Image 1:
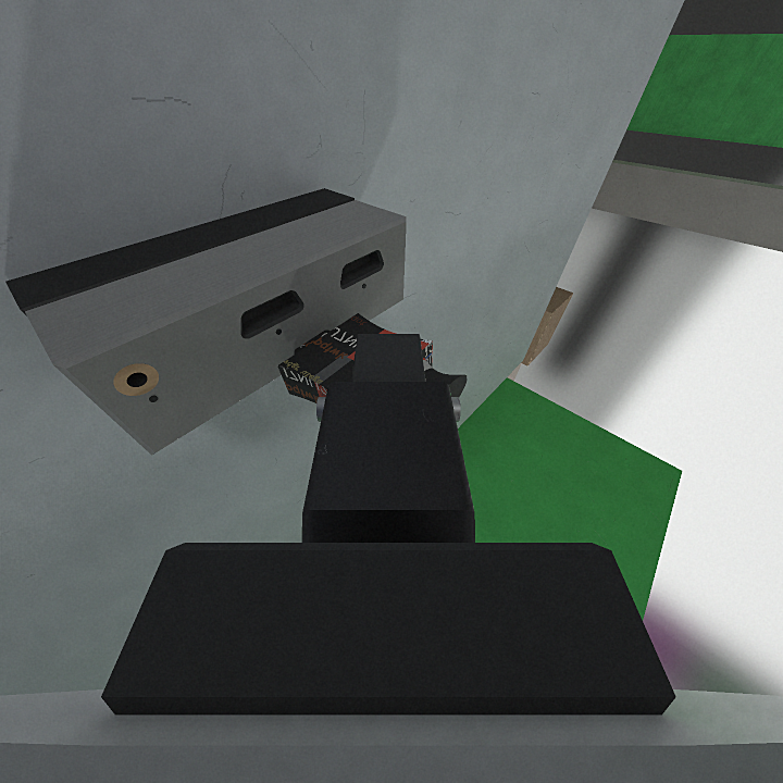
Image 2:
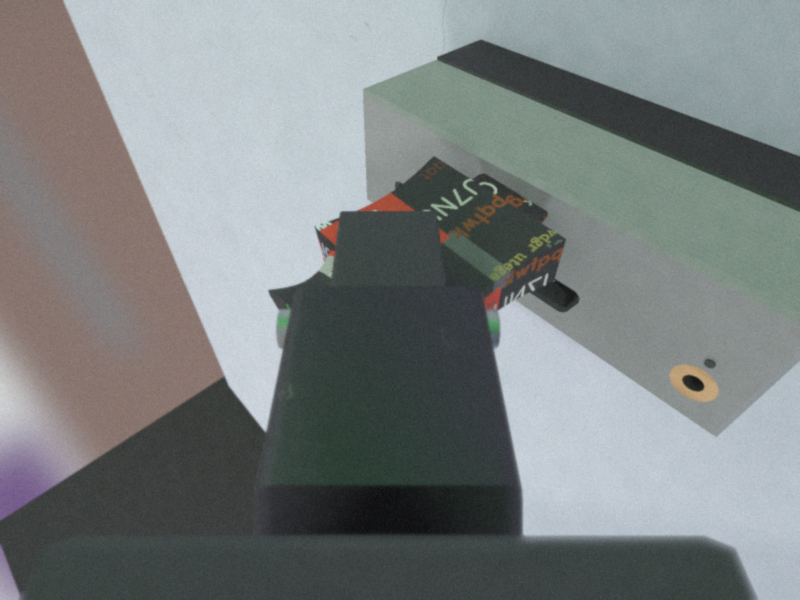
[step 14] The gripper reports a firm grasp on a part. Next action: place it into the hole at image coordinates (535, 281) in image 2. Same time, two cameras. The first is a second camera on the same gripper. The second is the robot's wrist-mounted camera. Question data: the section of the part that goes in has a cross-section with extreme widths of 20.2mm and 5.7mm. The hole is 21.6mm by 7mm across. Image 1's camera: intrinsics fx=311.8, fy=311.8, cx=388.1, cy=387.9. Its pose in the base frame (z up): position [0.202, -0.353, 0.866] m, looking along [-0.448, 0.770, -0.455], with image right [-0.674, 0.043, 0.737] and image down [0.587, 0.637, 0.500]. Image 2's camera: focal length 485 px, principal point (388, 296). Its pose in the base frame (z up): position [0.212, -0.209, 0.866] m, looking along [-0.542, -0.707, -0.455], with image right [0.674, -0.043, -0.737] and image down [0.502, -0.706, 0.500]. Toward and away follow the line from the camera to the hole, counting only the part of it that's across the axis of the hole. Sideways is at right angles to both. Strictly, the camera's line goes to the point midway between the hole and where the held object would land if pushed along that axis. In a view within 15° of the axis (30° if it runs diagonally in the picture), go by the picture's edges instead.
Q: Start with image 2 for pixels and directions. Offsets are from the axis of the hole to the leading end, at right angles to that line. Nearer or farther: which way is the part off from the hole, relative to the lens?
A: Nearer

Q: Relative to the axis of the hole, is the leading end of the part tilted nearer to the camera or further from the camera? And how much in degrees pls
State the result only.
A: Nearer, 7.1°

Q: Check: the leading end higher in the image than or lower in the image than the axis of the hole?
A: Higher

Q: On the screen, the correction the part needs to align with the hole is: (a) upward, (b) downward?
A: (b) downward
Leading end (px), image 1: (312, 345)
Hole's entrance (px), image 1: (272, 313)
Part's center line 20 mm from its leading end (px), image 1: (349, 363)
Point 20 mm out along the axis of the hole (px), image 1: (311, 339)
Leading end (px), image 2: (513, 200)
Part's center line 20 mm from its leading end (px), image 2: (450, 243)
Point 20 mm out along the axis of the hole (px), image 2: (483, 323)
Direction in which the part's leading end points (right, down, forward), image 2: [0.77, -0.54, 0.34]
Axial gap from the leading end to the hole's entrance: 1 mm
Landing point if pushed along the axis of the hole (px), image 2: (515, 199)
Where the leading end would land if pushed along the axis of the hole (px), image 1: (311, 344)

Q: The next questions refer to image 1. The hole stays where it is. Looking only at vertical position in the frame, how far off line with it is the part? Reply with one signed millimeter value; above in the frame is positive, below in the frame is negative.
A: -1 mm

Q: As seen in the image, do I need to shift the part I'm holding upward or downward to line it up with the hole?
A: upward

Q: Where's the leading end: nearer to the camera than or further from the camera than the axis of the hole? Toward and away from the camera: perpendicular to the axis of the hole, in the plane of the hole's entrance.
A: Further

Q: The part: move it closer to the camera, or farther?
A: Closer

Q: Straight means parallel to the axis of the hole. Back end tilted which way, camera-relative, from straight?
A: Toward the camera.
